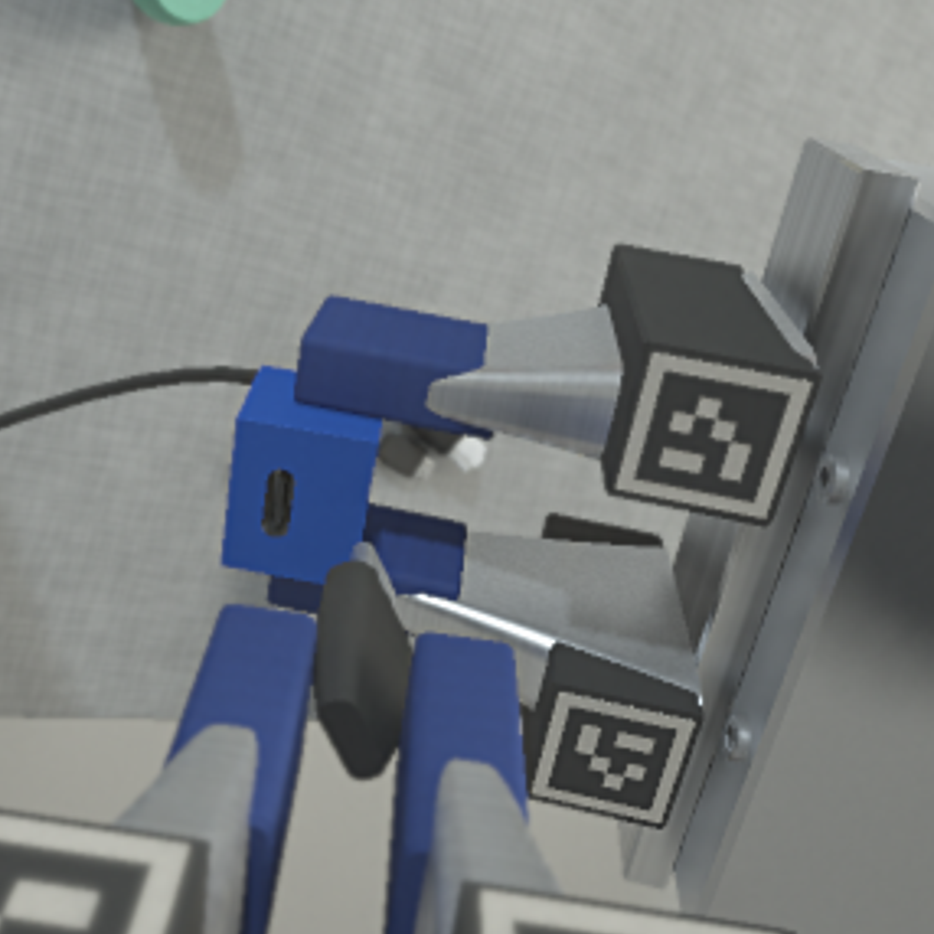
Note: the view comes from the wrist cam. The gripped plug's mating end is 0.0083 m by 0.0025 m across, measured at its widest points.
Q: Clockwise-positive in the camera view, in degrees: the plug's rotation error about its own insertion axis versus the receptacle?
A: -32°

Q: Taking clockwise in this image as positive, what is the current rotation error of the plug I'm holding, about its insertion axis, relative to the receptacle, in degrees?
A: -32°

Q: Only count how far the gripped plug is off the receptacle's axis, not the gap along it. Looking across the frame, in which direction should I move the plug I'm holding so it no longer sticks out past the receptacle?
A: To the left.

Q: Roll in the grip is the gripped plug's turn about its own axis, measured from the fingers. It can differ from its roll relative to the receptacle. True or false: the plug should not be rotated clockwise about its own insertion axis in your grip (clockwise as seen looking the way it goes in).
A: False

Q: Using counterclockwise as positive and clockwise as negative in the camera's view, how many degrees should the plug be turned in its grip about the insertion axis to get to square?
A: -30°

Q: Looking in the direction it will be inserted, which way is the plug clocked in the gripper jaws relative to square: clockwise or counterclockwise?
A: Counterclockwise

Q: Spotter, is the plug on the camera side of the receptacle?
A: No

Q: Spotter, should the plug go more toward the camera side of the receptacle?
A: Yes
